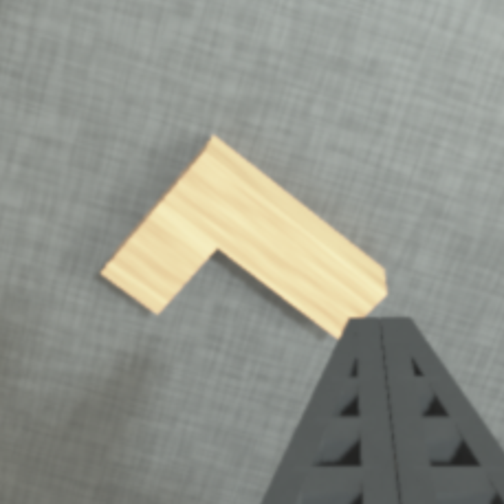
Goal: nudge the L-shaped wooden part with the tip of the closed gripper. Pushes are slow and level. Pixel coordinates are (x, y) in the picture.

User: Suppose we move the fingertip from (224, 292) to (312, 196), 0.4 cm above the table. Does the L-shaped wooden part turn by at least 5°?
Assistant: Yes
